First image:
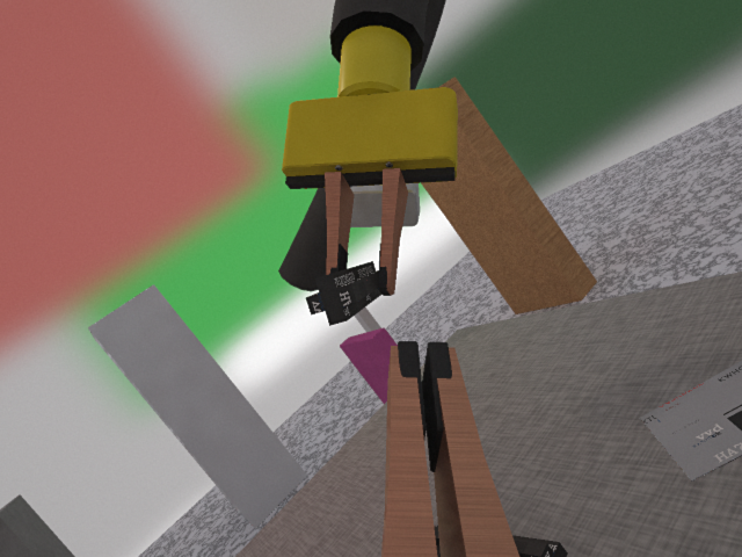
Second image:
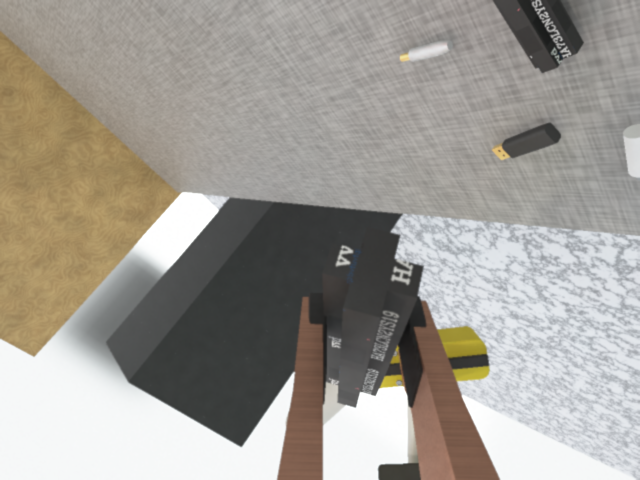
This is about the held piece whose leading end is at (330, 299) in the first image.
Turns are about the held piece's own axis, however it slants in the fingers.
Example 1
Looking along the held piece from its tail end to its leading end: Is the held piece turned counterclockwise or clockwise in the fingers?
Clockwise

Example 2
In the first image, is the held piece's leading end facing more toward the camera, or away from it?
Toward
